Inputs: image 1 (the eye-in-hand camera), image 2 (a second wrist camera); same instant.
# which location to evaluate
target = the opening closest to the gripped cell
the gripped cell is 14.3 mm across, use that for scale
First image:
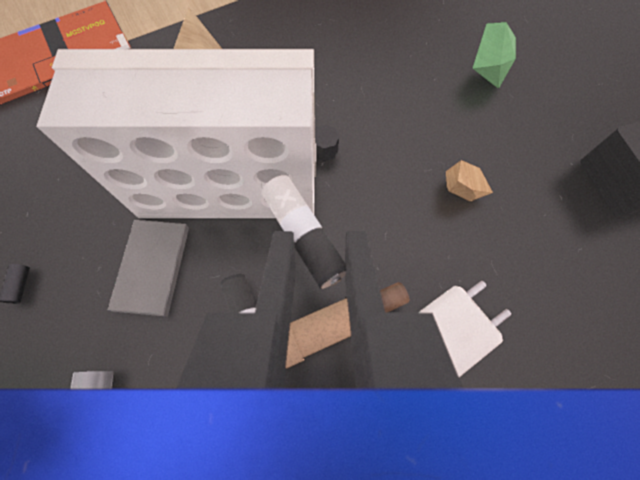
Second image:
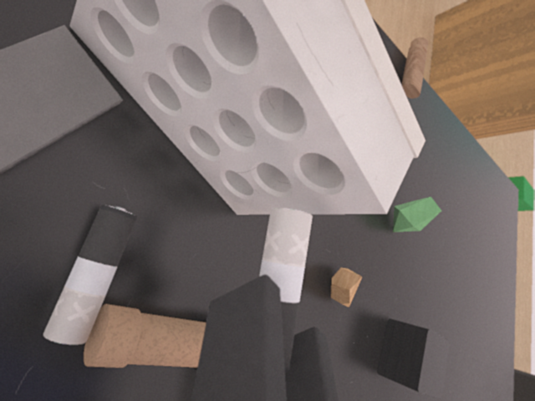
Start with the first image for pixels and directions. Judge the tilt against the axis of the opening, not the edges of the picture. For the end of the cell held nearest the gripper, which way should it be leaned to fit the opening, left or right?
left
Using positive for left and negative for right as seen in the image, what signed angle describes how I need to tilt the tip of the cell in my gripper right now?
-31.3°
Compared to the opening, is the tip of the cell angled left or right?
Left.
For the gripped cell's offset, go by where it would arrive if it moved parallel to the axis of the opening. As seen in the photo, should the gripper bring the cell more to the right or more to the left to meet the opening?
It should bring it more to the left.
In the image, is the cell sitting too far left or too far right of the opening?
Right
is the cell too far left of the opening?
no
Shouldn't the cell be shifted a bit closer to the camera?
Yes
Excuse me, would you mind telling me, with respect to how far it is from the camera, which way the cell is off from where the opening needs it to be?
Too far from the camera
